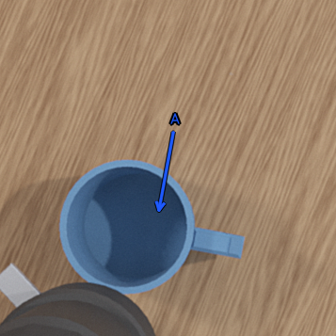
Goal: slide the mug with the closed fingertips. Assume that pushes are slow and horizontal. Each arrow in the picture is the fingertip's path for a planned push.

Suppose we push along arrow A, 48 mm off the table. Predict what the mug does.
It slides, and turns clockwise by about 15° (seen from above).
